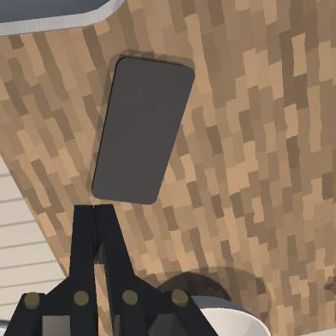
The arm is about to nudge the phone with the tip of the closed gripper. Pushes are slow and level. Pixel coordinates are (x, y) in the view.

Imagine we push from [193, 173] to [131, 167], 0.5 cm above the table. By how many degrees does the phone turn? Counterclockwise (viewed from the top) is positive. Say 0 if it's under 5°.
-26
